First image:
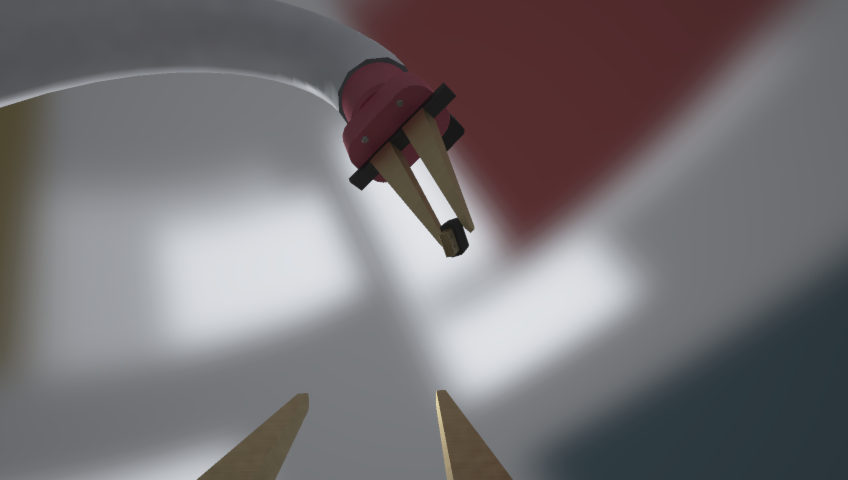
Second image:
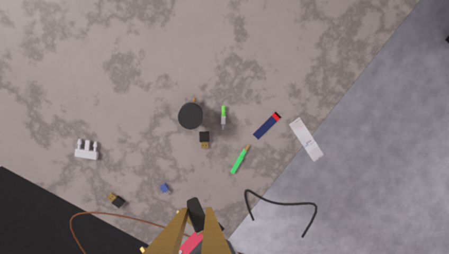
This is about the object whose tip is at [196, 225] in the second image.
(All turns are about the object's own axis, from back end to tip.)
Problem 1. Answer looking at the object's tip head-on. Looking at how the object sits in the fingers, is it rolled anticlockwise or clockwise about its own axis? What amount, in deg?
clockwise, 24 deg
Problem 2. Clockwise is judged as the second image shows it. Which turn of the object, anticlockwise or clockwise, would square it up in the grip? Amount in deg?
clockwise, 24 deg
